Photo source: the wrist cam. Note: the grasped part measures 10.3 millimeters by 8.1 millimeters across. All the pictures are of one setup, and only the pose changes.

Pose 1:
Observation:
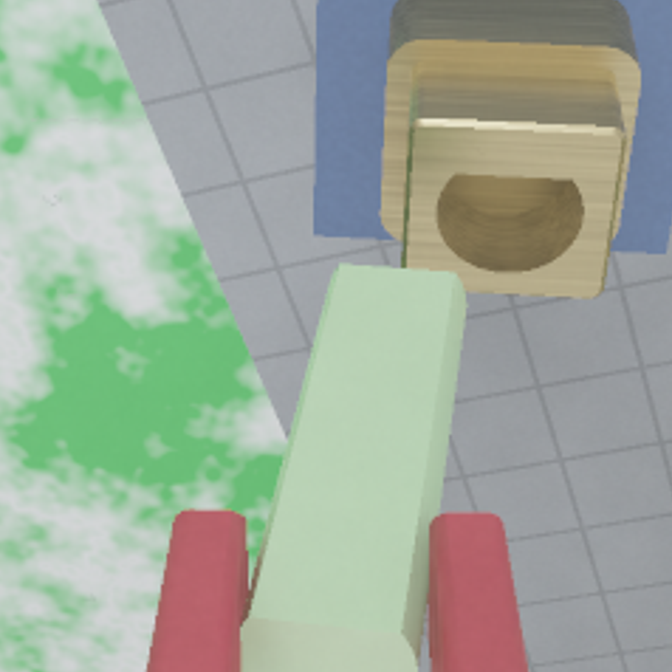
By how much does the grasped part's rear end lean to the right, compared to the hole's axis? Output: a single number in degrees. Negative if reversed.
-5
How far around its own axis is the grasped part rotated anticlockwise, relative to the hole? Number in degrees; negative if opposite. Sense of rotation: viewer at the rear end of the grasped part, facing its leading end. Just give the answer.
2
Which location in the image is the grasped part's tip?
x=397, y=300
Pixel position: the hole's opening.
x=509, y=214
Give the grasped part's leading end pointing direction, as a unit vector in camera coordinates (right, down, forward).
[0.17, -0.53, 0.83]
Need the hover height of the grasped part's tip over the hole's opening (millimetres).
12 mm

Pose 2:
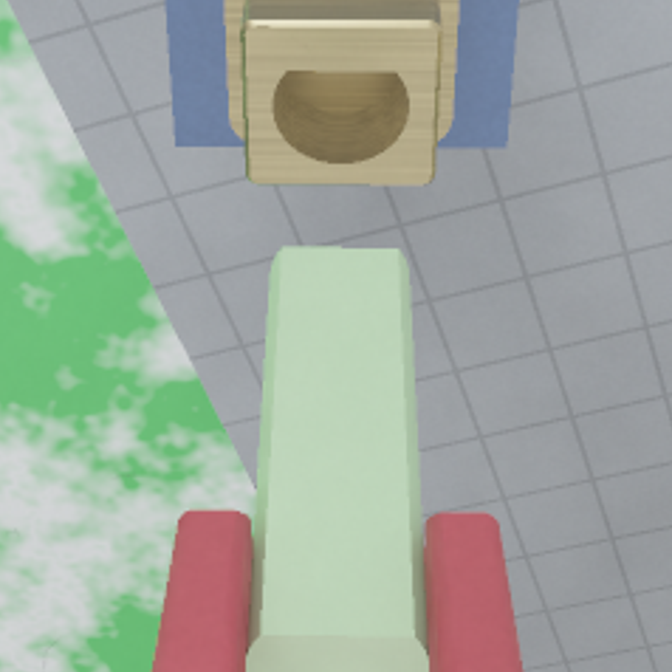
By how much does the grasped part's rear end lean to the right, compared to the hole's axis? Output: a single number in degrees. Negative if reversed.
0
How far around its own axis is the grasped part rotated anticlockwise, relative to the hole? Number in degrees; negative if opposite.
0
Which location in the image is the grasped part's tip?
x=339, y=279
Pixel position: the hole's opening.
x=340, y=107
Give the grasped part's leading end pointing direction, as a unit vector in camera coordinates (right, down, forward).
[0.02, -0.59, 0.81]
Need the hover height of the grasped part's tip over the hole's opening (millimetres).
23 mm

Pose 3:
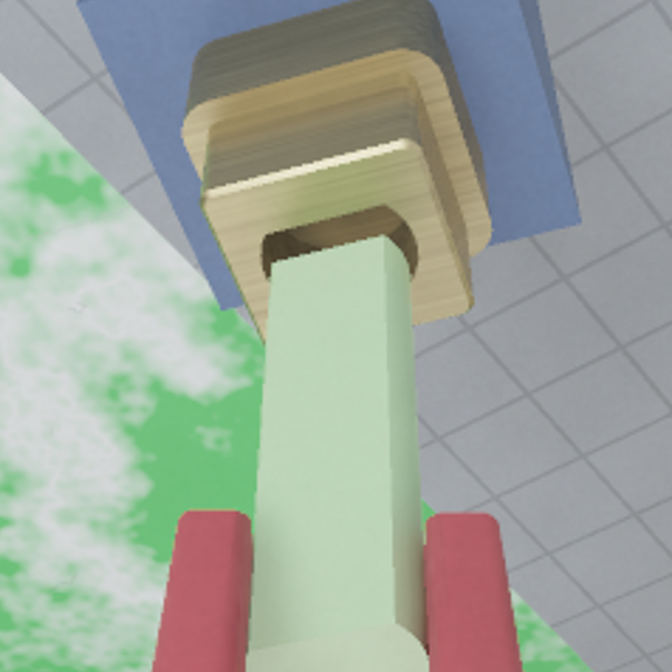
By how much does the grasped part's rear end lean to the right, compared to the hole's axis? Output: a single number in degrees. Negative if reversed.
0
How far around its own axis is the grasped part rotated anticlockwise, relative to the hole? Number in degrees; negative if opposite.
0
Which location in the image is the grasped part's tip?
x=340, y=279
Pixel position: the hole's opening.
x=339, y=257
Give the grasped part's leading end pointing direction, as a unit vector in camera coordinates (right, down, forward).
[0.03, -0.59, 0.81]
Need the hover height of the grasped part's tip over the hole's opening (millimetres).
2 mm

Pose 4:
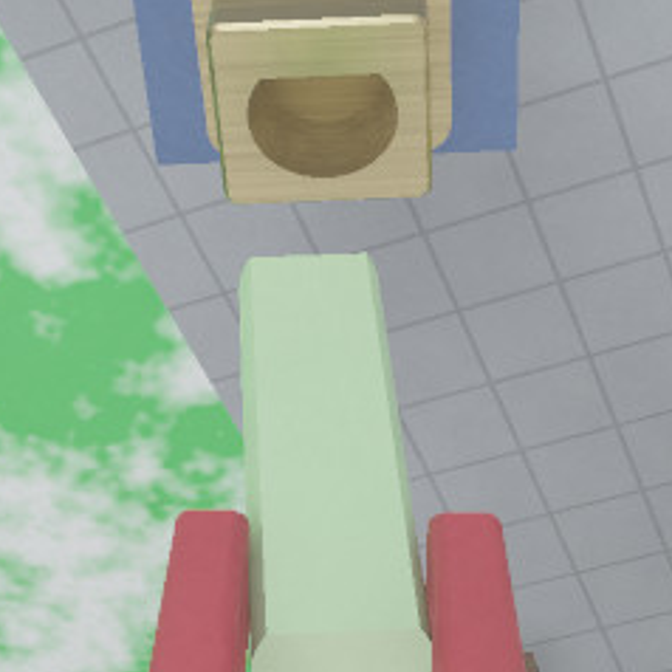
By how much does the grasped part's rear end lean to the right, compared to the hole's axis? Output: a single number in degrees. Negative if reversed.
4
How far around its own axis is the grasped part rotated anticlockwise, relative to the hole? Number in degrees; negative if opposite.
-3
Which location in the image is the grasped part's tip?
x=308, y=287
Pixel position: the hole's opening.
x=322, y=116
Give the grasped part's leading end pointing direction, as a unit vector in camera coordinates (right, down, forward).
[-0.05, -0.57, 0.82]
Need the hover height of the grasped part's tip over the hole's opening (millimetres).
12 mm

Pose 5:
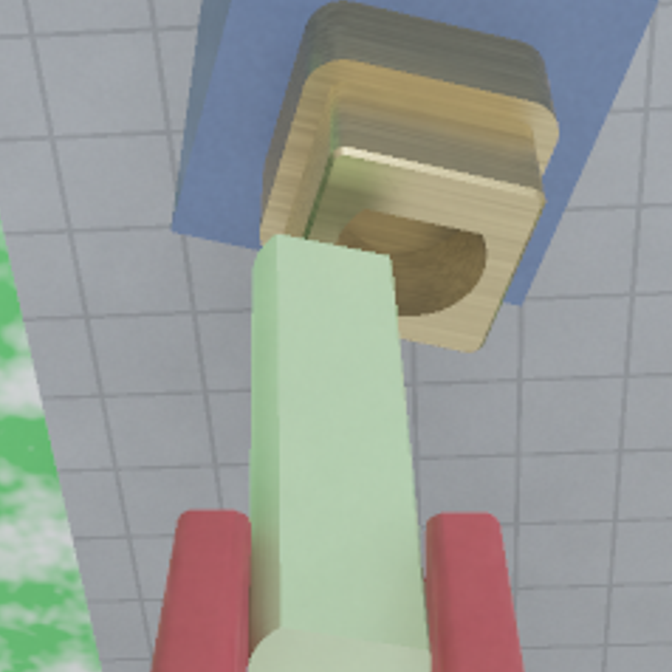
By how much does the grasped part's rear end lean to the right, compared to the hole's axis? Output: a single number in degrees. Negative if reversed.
2
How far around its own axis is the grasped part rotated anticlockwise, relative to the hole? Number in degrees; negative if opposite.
-1
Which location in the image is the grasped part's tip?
x=322, y=275
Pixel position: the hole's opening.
x=410, y=258
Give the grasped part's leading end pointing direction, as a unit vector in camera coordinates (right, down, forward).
[-0.02, -0.60, 0.80]
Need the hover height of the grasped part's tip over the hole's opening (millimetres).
5 mm

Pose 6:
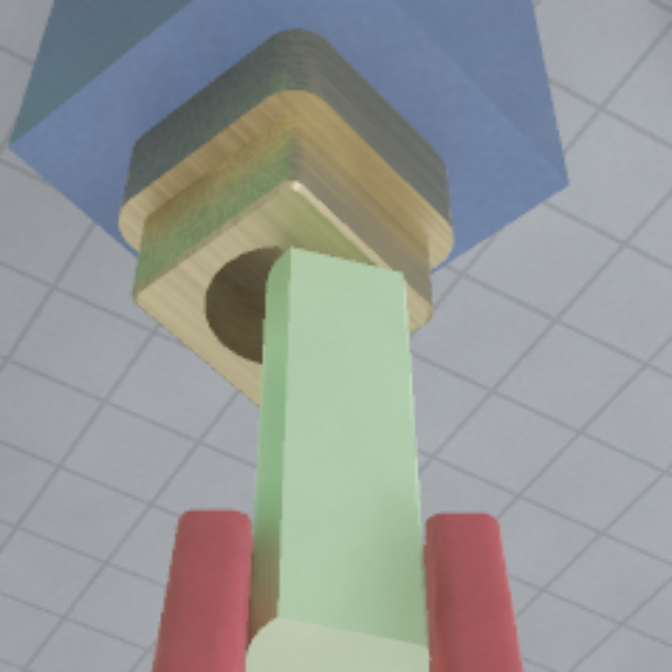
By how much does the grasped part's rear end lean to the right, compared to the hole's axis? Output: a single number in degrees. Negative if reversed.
0
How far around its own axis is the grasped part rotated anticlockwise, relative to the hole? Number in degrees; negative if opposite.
34
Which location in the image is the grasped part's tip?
x=336, y=290
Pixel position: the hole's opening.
x=282, y=308
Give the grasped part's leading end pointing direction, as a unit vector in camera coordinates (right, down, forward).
[0.02, -0.55, 0.83]
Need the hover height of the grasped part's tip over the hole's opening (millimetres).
0 mm

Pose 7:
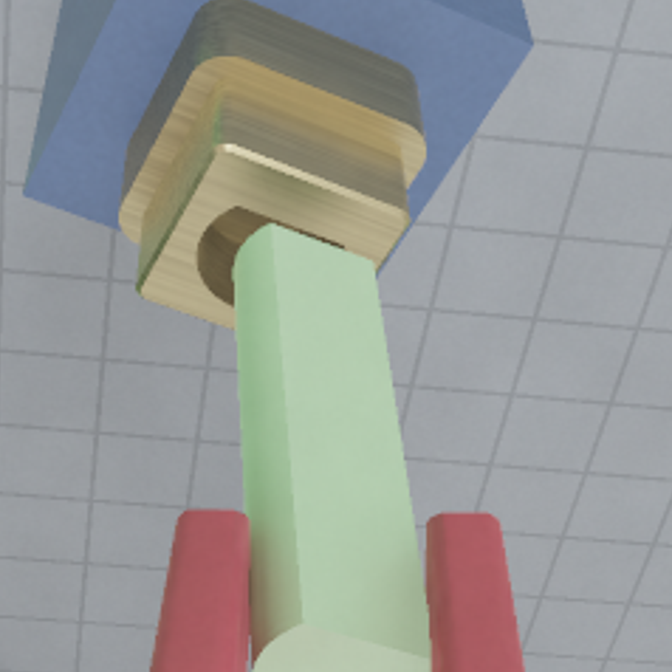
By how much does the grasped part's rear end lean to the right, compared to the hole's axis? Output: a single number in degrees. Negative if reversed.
3
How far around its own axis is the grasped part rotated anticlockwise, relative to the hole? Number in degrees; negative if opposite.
-2
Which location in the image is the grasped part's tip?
x=303, y=270
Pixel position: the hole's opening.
x=271, y=258
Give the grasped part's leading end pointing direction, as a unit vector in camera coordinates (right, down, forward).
[-0.06, -0.61, 0.79]
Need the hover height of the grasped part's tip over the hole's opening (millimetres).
7 mm
